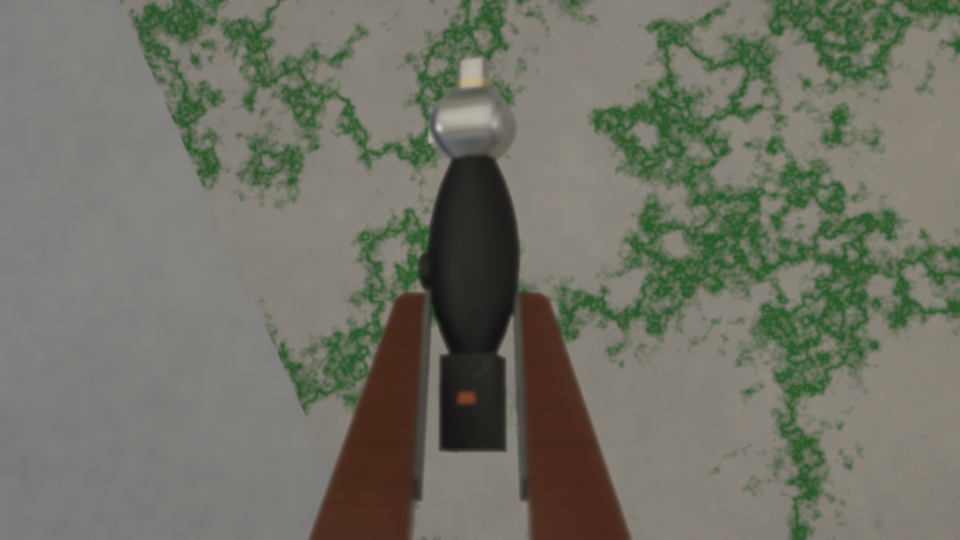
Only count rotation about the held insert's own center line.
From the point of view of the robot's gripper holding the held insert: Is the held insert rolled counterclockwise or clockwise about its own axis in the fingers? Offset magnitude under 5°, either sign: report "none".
Counterclockwise
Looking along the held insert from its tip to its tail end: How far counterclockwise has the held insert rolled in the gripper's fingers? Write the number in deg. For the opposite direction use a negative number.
-15
